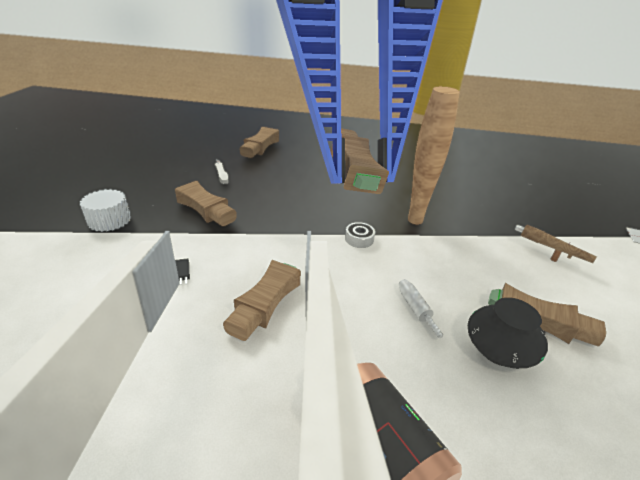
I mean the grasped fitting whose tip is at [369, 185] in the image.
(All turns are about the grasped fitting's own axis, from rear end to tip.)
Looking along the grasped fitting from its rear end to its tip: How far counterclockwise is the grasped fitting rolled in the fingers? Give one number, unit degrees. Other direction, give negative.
10
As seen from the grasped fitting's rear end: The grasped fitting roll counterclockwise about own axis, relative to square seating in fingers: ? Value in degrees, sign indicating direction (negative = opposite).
10
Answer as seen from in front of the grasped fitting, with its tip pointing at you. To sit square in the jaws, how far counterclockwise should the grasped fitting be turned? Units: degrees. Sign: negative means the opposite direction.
10
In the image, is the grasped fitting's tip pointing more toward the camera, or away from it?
toward
